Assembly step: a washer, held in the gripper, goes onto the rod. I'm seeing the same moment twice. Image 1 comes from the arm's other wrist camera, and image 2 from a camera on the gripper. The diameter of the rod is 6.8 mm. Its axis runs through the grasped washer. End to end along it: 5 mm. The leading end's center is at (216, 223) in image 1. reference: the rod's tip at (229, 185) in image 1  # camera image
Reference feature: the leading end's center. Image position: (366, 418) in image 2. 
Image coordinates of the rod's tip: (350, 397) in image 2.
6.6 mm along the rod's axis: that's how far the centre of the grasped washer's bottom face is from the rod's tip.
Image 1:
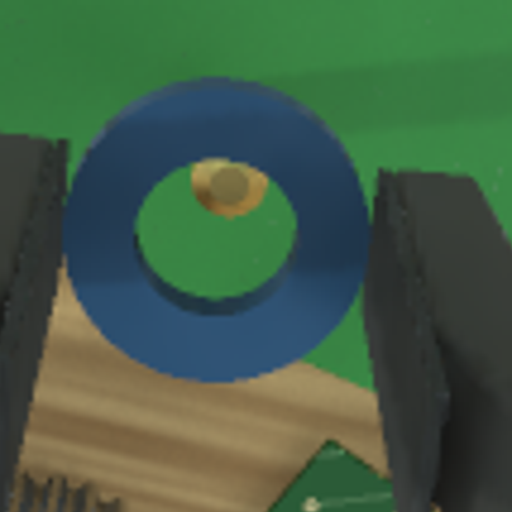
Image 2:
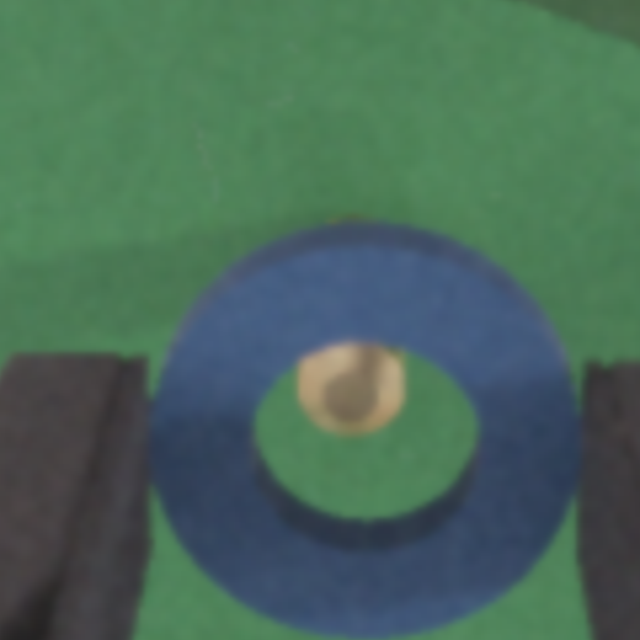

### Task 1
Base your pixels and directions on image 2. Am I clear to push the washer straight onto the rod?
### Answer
Yes. It's lined up and straight, so push it straight on.

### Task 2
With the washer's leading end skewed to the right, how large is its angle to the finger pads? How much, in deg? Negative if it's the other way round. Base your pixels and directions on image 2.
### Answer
0
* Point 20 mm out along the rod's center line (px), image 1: (231, 257)
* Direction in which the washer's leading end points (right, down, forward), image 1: [-0.03, -0.29, 0.96]
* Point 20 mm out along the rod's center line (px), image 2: (346, 541)
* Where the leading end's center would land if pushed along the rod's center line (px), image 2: (367, 375)
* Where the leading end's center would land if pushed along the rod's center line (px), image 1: (216, 200)
